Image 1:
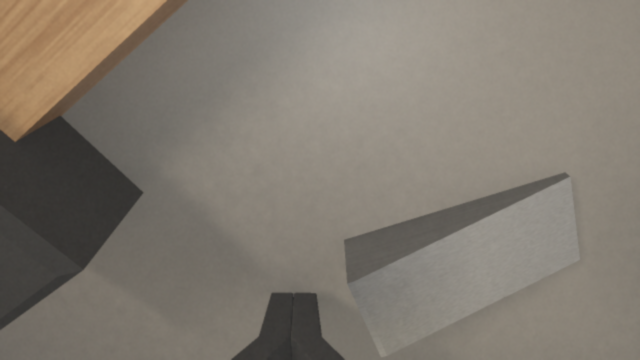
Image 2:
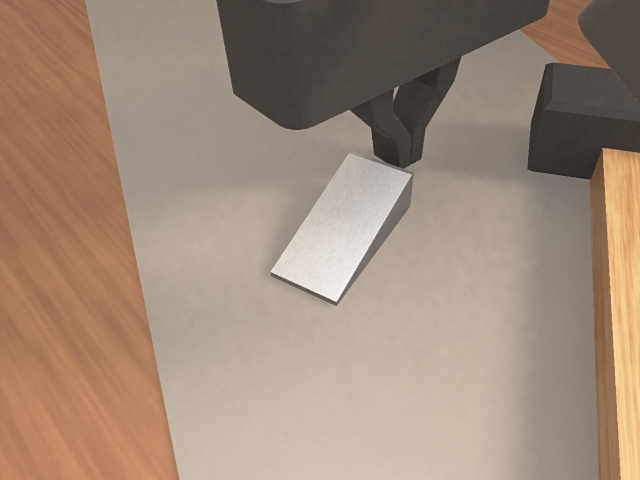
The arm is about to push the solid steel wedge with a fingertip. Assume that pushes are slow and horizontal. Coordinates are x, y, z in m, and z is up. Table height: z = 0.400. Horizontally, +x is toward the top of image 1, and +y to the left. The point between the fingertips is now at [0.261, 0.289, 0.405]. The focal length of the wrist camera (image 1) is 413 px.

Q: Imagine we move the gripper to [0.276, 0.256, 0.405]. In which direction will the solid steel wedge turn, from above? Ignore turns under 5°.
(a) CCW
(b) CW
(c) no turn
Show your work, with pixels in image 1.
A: The push goes from [294, 312] to [389, 280].
In image 1, it goes mostly right.
The center of mass is at [439, 268]. Projected to the push's height, it's at [437, 264].
The push's line passes through the center of mass.
Pushing right, through the center of mass, slides it with almost no turn.
Answer: c
